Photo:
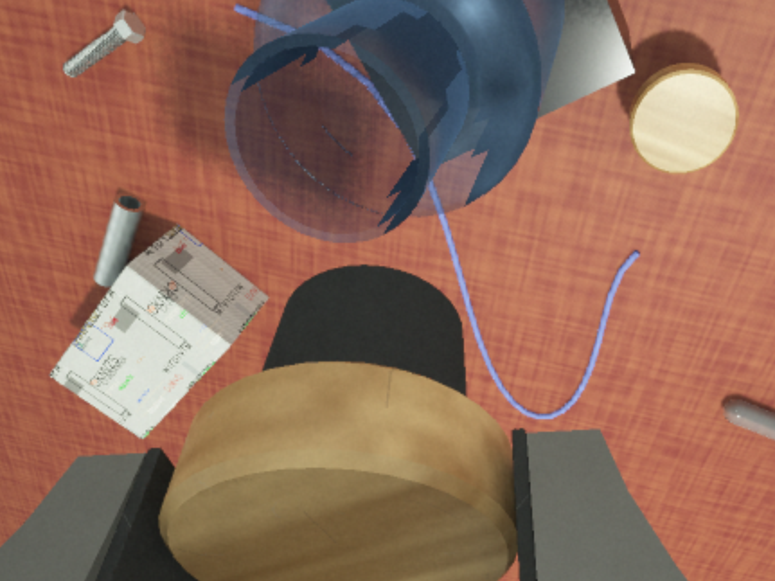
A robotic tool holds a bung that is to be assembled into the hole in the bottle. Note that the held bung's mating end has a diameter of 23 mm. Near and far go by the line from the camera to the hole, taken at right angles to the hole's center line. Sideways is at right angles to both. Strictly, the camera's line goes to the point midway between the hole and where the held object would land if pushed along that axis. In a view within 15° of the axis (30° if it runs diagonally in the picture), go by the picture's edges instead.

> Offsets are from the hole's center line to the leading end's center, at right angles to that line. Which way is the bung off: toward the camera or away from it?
Away from the camera, 9.0 mm.
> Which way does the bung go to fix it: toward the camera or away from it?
Toward the camera, 9.0 mm.
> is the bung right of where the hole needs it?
yes
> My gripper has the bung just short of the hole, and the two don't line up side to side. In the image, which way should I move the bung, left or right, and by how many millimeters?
Left, 17.6 mm
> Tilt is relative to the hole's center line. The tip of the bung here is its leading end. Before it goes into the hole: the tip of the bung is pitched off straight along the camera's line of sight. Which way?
Toward the lens
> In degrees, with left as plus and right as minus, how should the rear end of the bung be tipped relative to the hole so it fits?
+15°
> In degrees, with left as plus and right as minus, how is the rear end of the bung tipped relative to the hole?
-15°
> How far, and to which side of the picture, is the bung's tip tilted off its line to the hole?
15° to the left
